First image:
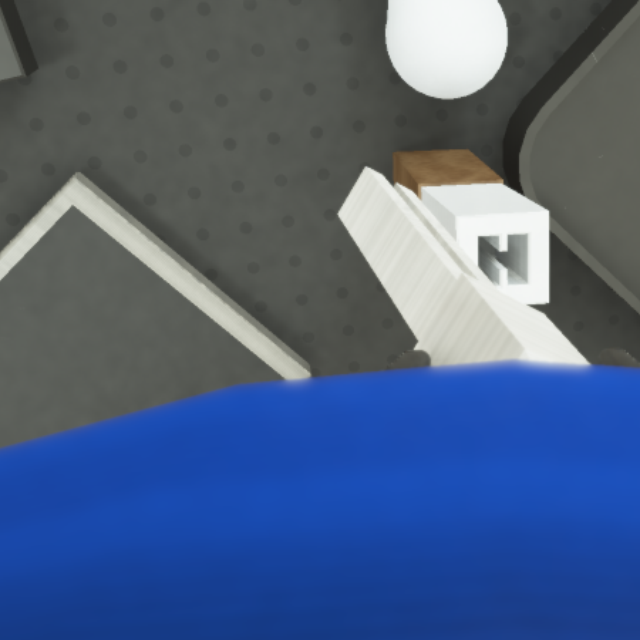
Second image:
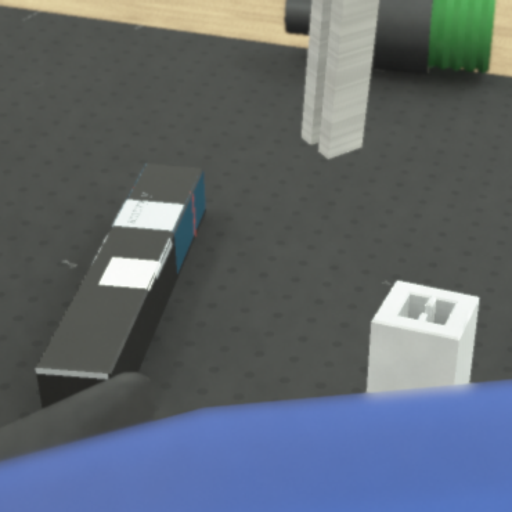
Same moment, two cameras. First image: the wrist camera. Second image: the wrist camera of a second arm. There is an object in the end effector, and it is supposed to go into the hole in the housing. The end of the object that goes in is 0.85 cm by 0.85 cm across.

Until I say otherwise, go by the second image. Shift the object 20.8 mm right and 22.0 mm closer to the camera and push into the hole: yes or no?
No. Tilt the object's tail end 3° left and 11° farther from the camera, pivoting on its tip. Turn it 32° counterclockwise, as seen from its tail end. Then make that move, and push it straight in.
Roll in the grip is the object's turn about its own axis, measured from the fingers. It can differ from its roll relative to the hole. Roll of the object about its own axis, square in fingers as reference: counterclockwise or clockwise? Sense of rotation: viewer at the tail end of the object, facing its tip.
Clockwise
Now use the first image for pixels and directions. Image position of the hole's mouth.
x=503, y=261
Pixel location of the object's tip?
x=374, y=201
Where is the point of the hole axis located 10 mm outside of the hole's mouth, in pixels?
x=517, y=272
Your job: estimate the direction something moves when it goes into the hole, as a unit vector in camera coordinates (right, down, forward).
[-0.24, -0.28, 0.93]
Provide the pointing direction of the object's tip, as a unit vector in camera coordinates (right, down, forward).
[-0.34, -0.43, 0.84]
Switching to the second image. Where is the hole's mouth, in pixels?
x=426, y=308
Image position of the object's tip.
x=331, y=144
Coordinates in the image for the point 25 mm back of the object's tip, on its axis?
x=342, y=30
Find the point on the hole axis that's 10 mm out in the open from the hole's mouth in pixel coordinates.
x=431, y=262
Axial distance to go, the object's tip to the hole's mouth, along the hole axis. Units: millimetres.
23.3 mm
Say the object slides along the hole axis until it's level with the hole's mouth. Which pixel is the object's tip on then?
x=327, y=248
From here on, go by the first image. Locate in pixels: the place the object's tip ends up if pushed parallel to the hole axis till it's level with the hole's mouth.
x=357, y=181
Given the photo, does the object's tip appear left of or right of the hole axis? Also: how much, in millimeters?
Left, 26.0 mm
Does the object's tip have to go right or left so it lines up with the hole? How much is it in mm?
Right, 26.0 mm
